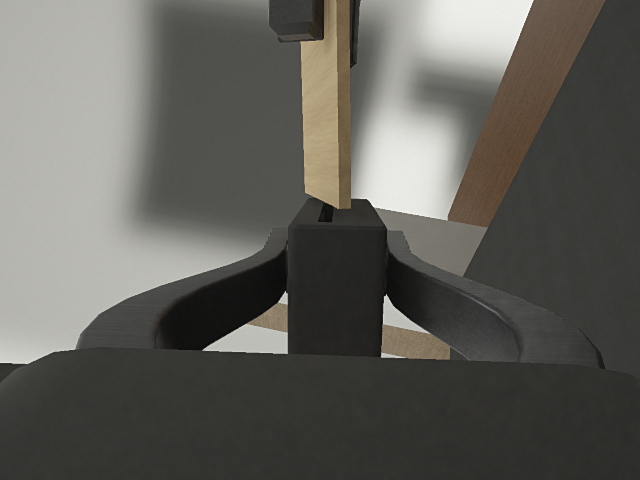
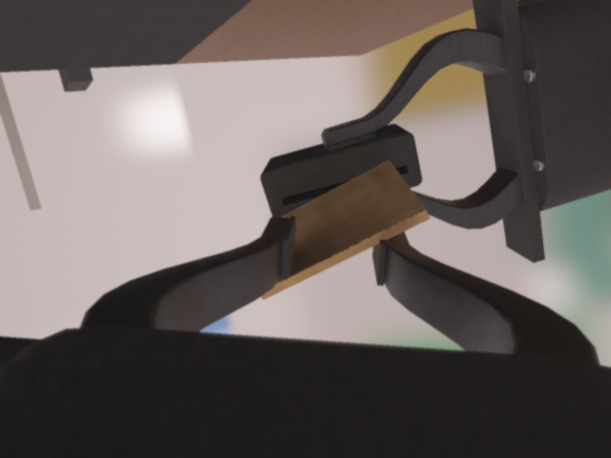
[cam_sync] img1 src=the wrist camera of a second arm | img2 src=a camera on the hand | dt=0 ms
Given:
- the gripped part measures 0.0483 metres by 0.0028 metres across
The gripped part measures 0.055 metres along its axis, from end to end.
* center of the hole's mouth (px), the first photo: x=327, y=208
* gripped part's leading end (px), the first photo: x=323, y=199
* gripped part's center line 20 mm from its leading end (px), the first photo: x=322, y=125
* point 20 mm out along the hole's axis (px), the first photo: x=329, y=131
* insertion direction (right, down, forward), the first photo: [-0.02, 0.98, 0.19]
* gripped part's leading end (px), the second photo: x=331, y=193
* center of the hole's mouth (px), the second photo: x=344, y=185
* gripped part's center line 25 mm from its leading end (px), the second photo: x=335, y=217
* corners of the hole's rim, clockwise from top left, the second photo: x=281, y=198, x=407, y=164, x=408, y=172, x=283, y=205
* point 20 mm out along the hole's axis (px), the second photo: x=347, y=200
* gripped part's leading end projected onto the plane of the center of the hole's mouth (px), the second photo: x=331, y=192
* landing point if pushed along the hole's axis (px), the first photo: x=323, y=206
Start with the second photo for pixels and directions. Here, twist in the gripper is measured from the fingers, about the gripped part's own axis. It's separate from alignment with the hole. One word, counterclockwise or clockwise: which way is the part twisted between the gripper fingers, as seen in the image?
counterclockwise
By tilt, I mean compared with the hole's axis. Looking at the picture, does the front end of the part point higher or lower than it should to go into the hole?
higher
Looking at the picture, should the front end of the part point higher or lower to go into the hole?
lower
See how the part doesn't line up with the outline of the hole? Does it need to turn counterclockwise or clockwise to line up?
clockwise
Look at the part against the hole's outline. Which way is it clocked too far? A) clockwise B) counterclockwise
B
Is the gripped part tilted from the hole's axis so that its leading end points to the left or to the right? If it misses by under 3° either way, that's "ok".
ok
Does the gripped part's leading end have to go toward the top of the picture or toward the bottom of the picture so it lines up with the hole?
up
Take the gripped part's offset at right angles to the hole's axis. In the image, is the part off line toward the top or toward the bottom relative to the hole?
Toward the bottom
